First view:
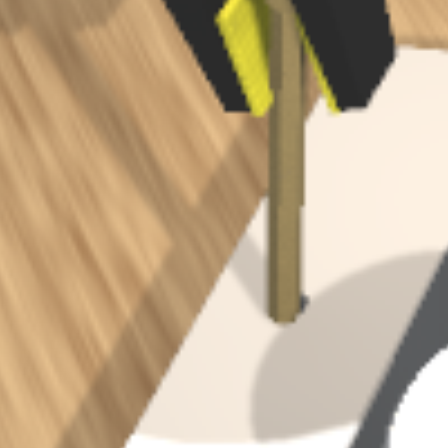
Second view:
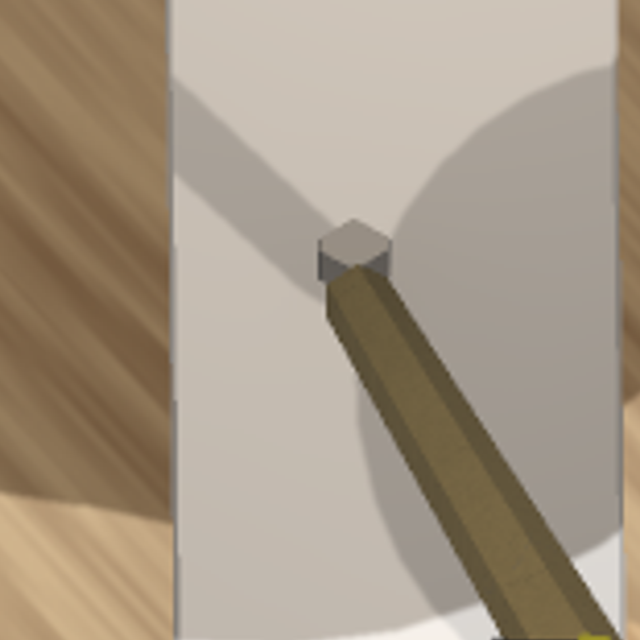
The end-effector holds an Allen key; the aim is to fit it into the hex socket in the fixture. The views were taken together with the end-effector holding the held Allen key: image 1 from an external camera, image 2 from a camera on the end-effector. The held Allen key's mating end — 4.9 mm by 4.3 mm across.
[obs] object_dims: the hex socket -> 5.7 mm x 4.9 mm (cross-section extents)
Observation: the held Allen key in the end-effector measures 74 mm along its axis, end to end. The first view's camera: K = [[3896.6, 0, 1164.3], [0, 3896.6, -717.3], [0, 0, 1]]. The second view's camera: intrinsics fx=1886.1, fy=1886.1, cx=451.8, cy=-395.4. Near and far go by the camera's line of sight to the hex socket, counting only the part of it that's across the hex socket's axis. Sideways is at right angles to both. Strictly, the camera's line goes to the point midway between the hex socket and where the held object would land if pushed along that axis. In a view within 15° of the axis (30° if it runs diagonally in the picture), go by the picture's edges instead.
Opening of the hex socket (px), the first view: (290,304)
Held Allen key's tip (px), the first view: (283,312)
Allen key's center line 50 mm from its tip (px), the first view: (287,90)
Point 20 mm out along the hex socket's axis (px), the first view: (261,201)
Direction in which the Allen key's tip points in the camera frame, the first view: [-0.15, 0.76, 0.63]
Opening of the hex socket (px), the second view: (354,258)
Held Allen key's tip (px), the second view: (355,295)
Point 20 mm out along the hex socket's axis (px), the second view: (352,373)
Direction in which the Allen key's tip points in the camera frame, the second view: [-0.31, -0.09, 0.95]
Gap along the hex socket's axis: 0.7 mm
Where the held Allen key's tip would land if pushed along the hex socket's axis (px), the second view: (355,292)
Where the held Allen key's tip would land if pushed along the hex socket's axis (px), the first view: (284,316)
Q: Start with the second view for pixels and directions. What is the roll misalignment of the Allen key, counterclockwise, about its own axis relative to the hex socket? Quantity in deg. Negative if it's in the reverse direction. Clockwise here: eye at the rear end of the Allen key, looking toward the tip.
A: 0.0
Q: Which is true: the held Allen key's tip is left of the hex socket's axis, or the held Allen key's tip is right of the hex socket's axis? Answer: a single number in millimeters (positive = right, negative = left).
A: 0.2
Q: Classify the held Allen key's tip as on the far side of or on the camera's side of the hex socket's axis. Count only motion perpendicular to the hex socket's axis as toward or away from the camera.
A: Far side
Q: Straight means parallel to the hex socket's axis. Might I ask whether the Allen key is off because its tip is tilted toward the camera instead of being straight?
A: Yes
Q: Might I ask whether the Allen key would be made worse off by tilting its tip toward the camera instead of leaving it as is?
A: Yes
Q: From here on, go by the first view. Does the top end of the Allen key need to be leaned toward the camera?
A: No
